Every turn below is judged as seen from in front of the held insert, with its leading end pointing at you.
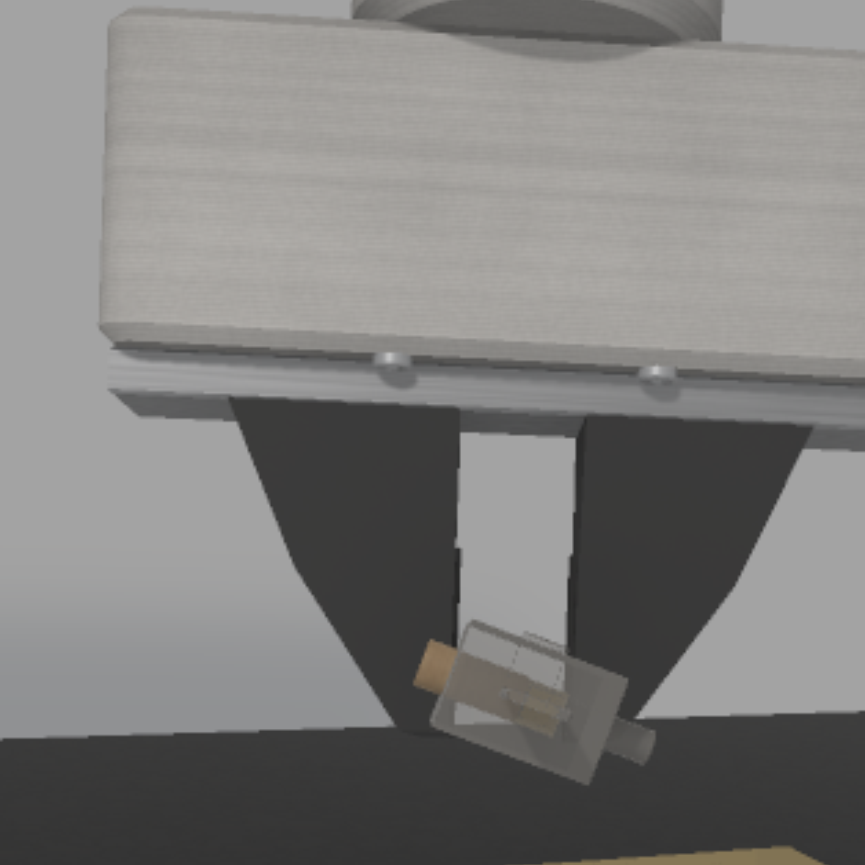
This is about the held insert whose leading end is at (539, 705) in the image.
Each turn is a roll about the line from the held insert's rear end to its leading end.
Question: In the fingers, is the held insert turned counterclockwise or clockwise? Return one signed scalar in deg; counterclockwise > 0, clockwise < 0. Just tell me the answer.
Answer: -19
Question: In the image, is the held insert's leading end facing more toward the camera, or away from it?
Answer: toward
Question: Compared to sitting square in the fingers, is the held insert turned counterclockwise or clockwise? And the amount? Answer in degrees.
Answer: clockwise, 19°
